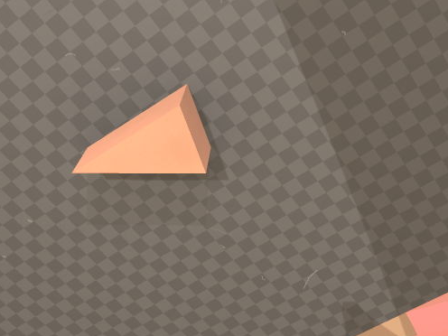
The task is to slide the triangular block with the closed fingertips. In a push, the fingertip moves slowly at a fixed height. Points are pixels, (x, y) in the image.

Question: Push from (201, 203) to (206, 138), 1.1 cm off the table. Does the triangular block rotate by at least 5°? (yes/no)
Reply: yes
